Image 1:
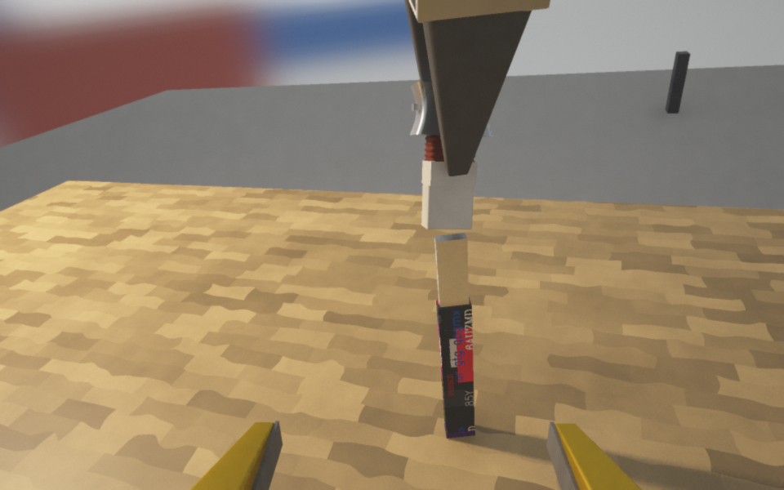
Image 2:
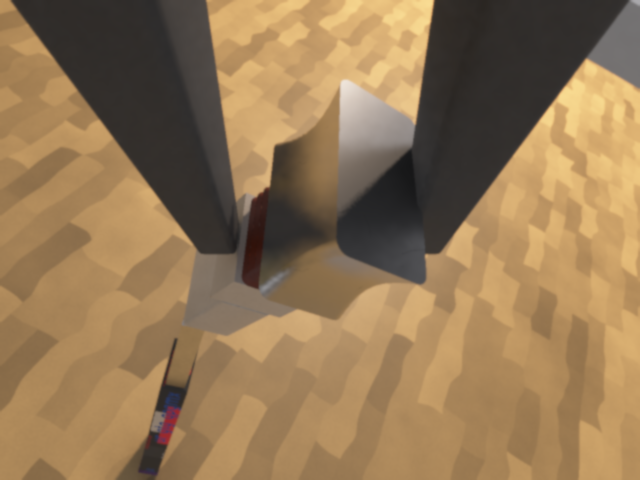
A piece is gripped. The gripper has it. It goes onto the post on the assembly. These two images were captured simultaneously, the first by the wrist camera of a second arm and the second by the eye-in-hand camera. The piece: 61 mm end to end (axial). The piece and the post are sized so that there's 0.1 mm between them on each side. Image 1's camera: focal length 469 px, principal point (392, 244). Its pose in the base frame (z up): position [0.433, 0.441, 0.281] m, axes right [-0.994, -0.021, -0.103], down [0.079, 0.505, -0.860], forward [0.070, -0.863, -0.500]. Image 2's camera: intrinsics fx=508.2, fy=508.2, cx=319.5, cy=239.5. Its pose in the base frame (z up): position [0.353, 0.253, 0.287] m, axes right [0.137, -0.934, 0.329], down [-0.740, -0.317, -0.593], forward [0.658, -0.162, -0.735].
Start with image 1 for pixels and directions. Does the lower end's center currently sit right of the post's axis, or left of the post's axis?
left

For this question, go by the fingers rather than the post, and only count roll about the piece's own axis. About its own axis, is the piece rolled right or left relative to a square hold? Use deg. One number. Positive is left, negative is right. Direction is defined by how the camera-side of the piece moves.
2.9

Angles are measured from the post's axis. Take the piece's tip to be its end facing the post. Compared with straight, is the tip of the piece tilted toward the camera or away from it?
The tip is tilted 19.4° toward the camera.

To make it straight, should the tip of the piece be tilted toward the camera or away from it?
The tip should be tilted 19.4° away from the camera.

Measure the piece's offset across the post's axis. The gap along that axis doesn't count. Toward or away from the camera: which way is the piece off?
Away from the camera

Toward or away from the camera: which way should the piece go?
Toward the camera

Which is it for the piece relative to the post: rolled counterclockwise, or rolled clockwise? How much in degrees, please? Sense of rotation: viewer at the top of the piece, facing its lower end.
6.9° counterclockwise

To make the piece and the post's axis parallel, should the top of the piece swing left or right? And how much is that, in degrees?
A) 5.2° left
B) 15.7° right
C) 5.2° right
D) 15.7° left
A

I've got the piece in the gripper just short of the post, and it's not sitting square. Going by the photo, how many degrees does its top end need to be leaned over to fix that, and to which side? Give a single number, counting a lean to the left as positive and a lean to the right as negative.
5.2°
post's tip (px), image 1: (450, 237)
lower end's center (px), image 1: (446, 227)
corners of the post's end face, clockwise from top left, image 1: (434, 236), (465, 232), (467, 238), (435, 242)
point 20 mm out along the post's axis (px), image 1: (448, 197)
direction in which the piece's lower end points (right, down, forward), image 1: [-0.02, 0.98, 0.20]
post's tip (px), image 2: (200, 302)
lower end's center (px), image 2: (212, 291)
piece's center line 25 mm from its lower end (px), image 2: (265, 255)
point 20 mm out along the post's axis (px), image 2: (214, 257)
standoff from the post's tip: 4.2 mm
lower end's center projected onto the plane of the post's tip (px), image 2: (209, 299)
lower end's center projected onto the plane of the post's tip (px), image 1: (446, 235)

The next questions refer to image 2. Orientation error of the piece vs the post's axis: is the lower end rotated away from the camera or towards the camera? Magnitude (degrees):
7.1° away

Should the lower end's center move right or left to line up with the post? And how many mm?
2.0 mm left
